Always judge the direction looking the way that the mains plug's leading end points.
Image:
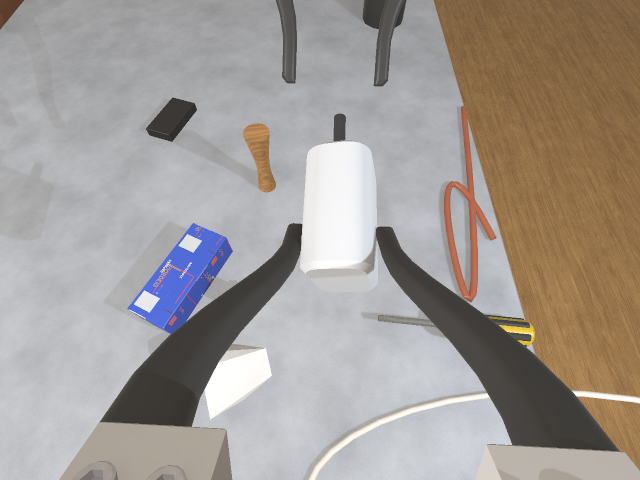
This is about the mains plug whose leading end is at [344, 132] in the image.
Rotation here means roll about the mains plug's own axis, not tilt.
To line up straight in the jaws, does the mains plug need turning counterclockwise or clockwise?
clockwise
